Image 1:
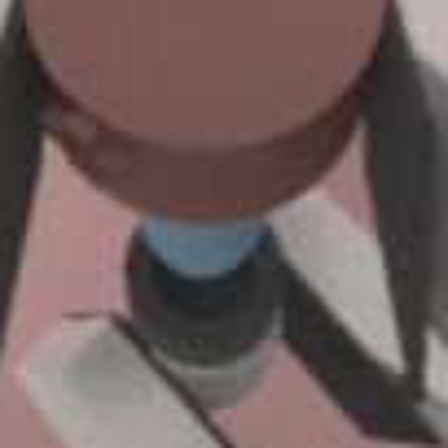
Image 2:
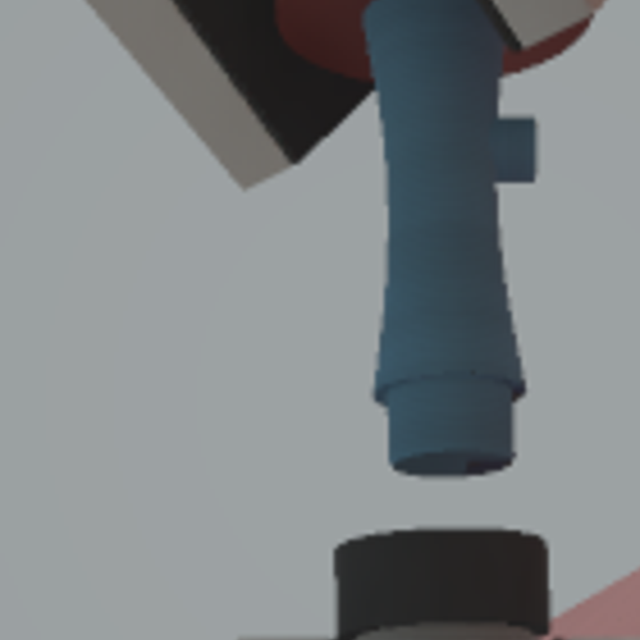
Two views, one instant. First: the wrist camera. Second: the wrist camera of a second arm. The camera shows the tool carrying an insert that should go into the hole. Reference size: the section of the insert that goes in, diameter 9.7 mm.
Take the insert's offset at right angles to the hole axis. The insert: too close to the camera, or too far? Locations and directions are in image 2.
Too far
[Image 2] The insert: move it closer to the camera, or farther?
Closer
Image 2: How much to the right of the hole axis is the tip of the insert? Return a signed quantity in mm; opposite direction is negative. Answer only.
1.1
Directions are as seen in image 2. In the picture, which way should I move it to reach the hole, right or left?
left
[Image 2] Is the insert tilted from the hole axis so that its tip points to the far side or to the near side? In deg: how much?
0°
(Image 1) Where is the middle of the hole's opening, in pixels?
(204, 267)
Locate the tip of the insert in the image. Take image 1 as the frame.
(202, 228)
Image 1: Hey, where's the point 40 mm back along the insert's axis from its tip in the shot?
(203, 49)
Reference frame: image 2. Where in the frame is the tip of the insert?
(452, 464)
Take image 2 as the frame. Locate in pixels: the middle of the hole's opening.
(440, 547)
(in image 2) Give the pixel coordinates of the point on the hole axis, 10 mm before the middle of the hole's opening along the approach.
(436, 417)
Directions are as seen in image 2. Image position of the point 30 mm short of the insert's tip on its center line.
(438, 101)
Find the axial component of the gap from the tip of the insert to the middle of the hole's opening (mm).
6.6 mm
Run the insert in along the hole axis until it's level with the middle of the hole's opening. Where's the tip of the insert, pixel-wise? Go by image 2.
(455, 550)
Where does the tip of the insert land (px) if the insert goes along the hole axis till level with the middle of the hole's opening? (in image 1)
(202, 251)
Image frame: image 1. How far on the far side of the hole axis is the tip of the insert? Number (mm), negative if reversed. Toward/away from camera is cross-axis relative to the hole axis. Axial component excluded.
1.7
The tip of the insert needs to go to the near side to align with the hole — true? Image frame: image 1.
Yes
